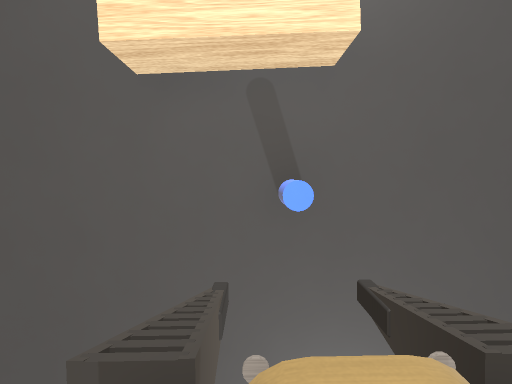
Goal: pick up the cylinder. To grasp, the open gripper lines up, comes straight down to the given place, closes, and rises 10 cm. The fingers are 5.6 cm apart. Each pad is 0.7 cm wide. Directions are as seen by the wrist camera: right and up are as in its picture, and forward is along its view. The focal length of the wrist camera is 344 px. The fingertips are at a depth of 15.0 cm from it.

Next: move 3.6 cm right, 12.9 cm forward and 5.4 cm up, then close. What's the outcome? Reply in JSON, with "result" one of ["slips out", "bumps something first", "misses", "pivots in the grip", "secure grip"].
{"result": "bumps something first"}

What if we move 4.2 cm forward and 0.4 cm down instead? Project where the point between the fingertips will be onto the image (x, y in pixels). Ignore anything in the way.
(284, 276)

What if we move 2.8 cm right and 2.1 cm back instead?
(372, 307)

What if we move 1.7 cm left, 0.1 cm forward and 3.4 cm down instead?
(254, 367)

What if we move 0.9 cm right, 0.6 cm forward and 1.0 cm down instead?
(310, 309)

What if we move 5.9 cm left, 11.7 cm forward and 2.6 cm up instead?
(200, 213)

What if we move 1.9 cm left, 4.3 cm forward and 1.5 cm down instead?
(251, 295)
